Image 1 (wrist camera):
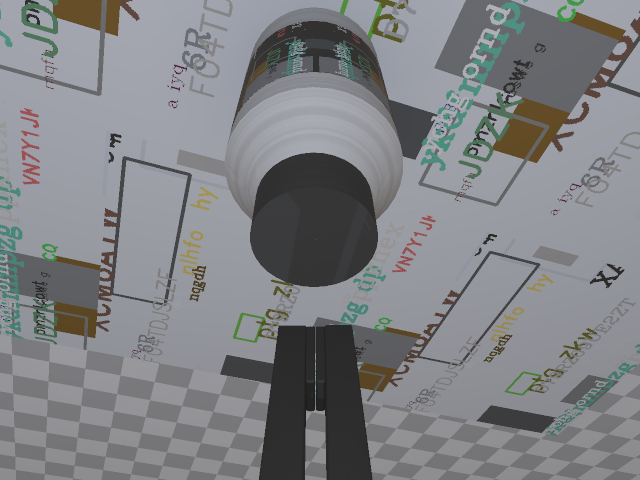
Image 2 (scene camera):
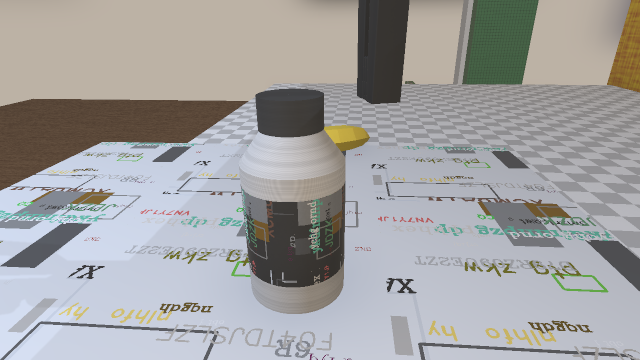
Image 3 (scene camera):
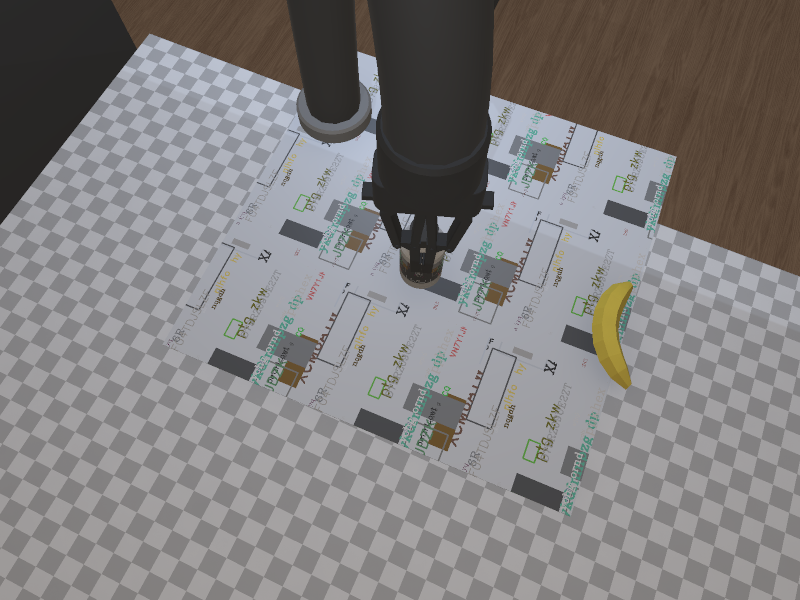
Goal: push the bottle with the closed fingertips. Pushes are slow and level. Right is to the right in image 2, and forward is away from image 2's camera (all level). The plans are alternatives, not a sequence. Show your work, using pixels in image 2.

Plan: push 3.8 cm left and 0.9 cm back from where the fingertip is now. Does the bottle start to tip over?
Center of mass: (294, 210)
Path: (377, 99) to (288, 104)
The push is 9.0 cm up, and the edge of the base is 2.3 cm past the center of mass.
Tipping takes table friction over about 0.3, and most tables have more.
Answer: Yes.

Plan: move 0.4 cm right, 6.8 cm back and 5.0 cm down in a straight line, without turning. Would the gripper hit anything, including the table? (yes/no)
Path of the gripper's tip: (377, 99) to (413, 297)
Height above the table: 9.0 cm to 4.0 cm
Nothing is in the way.
Answer: no

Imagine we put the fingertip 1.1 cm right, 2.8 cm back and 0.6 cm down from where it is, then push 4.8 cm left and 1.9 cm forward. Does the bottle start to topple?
Center of mass: (294, 210)
Path: (417, 128) to (291, 117)
The push is 8.4 cm up, and the edge of the base is 2.3 cm past the center of mass.
Tipping takes table friction over about 0.3, and most tables have more.
Answer: Yes

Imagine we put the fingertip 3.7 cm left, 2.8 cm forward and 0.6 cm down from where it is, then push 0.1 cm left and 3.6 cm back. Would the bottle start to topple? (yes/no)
Center of mass: (294, 210)
Path: (297, 101) to (290, 118)
The push is 8.4 cm up, and the edge of the base is 2.3 cm past the center of mass.
Tipping takes table friction over about 0.3, and most tables have more.
Answer: yes

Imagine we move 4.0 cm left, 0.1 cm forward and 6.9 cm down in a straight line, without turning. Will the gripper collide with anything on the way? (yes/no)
Path of the gripper's tip: (377, 99) to (293, 235)
Height above the table: 9.0 cm to 2.1 cm
After 2.5 cm, a finger hits the bottle at (337, 149).
Answer: yes

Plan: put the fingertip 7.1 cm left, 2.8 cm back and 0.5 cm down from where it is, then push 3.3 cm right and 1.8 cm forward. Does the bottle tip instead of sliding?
Center of mass: (294, 210)
Path: (196, 129) to (290, 116)
The push is 8.5 cm up, and the edge of the base is 2.3 cm past the center of mass.
Tipping takes table friction over about 0.3, and most tables have more.
Answer: Yes.
